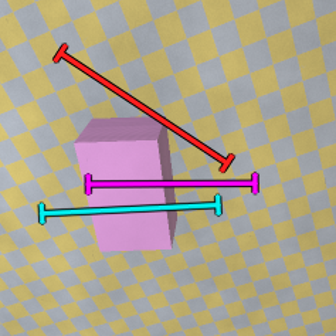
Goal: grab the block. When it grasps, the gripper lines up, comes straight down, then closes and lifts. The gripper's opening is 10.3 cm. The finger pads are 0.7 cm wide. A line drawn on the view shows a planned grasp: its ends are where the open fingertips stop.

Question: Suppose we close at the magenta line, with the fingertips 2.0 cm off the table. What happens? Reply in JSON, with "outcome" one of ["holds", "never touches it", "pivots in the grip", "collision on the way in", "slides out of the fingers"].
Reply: {"outcome": "holds"}
